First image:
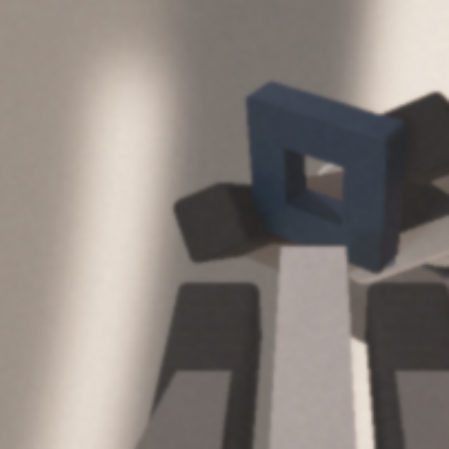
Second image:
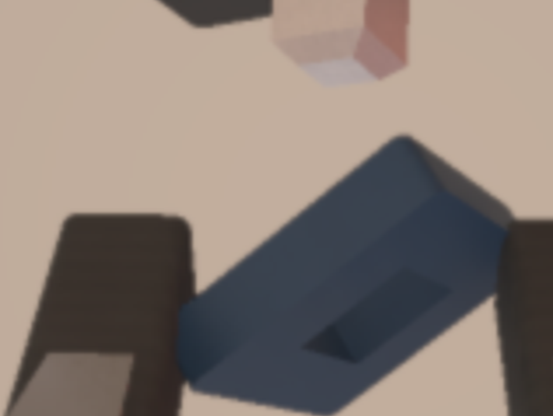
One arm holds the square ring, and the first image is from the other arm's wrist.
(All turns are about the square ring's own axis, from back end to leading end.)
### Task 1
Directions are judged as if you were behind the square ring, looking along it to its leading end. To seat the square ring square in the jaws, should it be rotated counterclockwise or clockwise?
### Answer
Clockwise

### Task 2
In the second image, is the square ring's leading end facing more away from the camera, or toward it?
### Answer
Away
